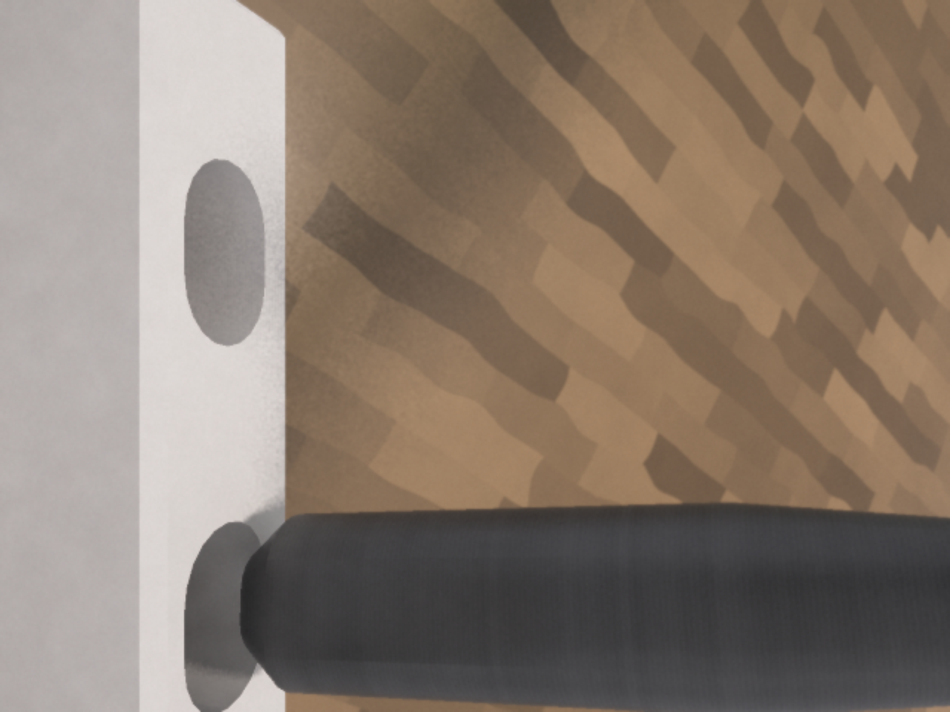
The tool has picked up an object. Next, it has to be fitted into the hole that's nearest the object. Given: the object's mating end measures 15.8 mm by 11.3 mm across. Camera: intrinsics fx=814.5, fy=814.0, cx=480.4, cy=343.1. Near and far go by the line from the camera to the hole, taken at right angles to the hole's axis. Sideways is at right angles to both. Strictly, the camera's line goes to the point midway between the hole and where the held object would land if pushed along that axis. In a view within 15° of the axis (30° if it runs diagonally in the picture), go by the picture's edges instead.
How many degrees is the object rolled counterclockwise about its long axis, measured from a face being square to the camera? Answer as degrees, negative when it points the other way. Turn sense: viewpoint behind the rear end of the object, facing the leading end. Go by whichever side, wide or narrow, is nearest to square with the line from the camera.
6
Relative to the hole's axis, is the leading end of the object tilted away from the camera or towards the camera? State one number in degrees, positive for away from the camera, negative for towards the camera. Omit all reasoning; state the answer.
3
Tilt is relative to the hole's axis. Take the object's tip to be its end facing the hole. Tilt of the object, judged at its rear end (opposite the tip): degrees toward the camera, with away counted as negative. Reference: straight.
3°
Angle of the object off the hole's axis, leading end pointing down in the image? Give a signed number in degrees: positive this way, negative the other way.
4
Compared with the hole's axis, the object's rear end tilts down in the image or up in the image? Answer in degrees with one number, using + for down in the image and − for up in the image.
-4
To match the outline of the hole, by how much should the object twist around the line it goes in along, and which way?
Anticlockwise, 11°.
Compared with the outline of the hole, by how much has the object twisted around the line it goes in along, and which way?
Clockwise, 11°.
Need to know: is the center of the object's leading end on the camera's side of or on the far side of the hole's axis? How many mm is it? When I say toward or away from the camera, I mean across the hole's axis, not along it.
far side, 2 mm
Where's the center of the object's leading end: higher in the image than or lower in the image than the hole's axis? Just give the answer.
higher
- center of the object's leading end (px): (262, 600)
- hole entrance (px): (227, 615)
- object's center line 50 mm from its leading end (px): (839, 606)
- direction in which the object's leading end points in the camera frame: [-0.94, 0.09, 0.32]
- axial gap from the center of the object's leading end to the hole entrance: 2 mm
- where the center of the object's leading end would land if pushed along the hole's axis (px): (245, 598)
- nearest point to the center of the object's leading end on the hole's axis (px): (245, 617)
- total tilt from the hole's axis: 5°
